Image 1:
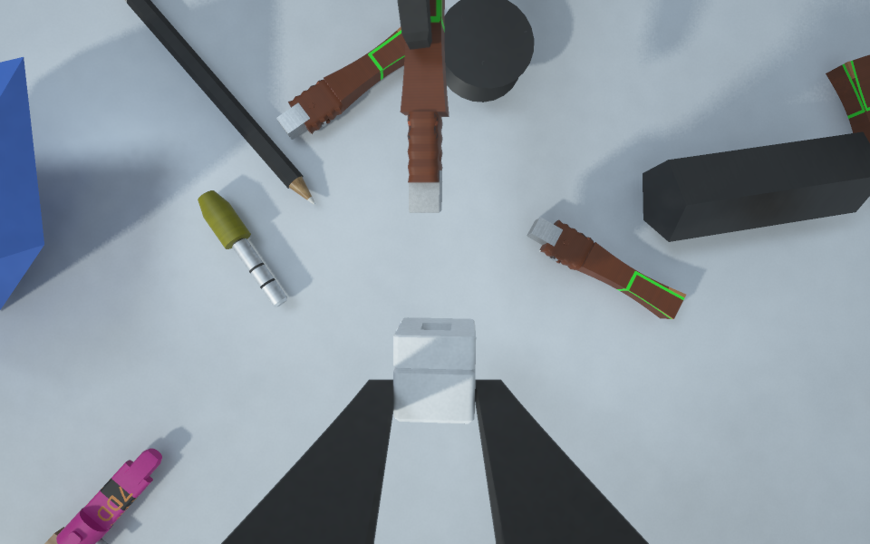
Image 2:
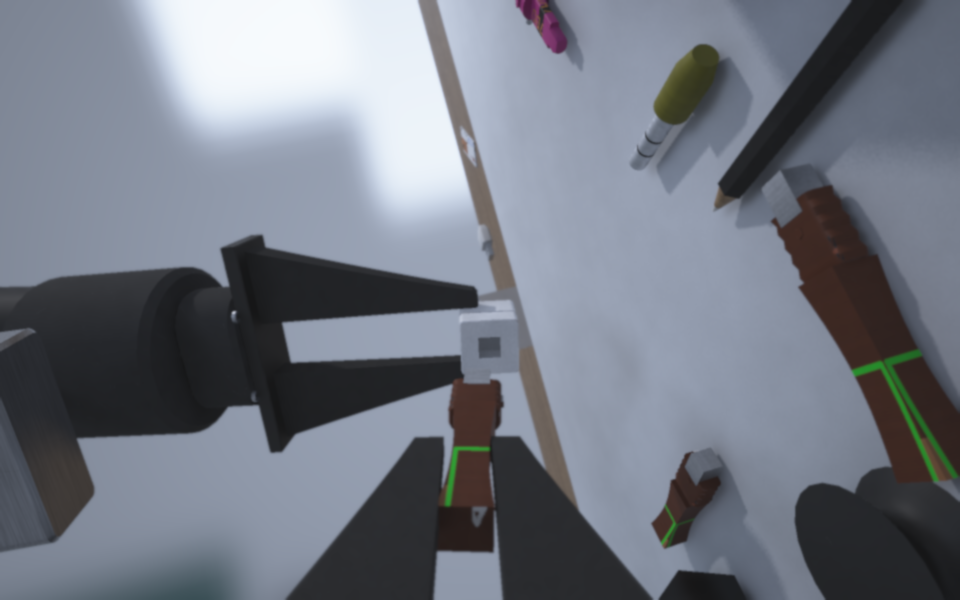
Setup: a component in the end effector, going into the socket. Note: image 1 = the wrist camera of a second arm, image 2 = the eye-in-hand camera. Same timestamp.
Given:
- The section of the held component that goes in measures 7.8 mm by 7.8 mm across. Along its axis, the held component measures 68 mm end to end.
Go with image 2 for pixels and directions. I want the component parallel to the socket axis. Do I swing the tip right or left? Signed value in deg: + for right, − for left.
-3
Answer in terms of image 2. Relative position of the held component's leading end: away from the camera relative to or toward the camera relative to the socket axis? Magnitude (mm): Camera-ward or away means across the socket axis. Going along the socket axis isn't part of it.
Toward, 3.0 mm
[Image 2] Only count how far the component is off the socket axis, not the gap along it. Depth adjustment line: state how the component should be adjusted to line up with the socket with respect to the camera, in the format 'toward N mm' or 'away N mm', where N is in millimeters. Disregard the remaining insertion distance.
away 3.0 mm
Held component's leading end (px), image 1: [425, 212]
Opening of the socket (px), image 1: [436, 326]
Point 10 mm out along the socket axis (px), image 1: [436, 291]
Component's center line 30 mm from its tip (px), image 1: [425, 91]
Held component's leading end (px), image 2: [477, 379]
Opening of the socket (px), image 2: [489, 347]
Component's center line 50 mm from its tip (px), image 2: [469, 475]
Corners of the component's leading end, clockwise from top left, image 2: [465, 367], [490, 368], [490, 390], [465, 390]
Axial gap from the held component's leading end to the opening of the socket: 31.8 mm
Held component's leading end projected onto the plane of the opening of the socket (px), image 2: [475, 341]
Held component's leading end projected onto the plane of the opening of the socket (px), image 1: [425, 330]
